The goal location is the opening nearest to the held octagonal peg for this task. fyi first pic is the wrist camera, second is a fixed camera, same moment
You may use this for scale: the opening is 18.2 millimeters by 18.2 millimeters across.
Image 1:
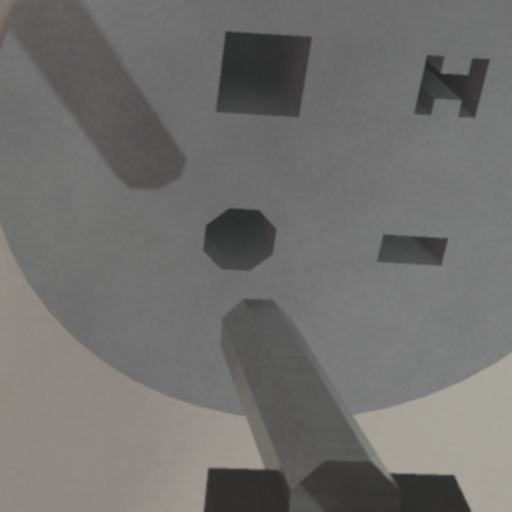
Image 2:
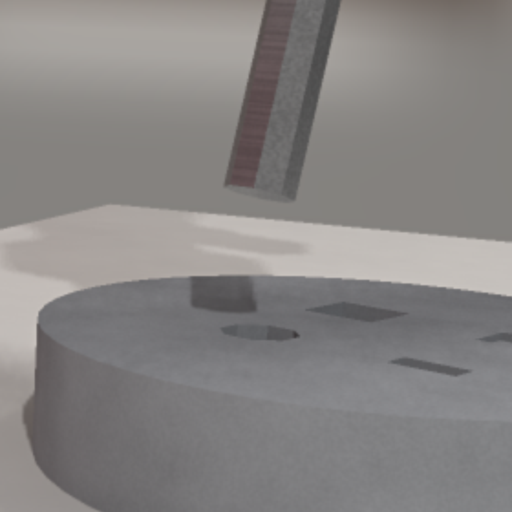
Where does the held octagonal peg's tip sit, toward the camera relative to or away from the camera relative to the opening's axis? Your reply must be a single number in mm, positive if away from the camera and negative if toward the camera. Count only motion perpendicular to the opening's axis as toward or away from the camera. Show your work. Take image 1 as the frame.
Image 1: leading end at (256, 333), opening at (239, 240)
Image 2: leading end at (258, 194), opening at (259, 332)
Let g be the gap along the axis, d the offset away from image 1's camera, and s the offset to the right in image 1
s ≈ -1.5 mm
In image 1 it looks 20.9 mm out along the axis: 0.52 g + 0.85 d + 0.01 s = 20.9
In image 2 it looks 31.9 mm out along the axis: 0.98 g - 0.19 d - 0.05 s = 31.9
Solving: g = 33.3 mm, d = 4.2 mm
=> 4.2

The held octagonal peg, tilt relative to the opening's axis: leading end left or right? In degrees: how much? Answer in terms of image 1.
Left, 5°

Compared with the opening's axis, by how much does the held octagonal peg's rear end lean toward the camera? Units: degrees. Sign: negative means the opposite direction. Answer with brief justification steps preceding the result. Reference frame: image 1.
If it were straight, the held octagonal peg would be seen about 38° from end-on
It's seen about 23° from end-on
Its rear end leans 38 - 23 = 15° toward the camera, so its leading end points away from the camera
=> 15
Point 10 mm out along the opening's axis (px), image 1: (244, 260)
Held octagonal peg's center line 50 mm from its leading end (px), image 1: (311, 445)
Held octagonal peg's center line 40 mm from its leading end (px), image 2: (297, 25)
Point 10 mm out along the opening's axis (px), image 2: (262, 291)
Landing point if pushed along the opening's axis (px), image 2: (248, 334)
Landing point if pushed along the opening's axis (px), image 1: (237, 254)
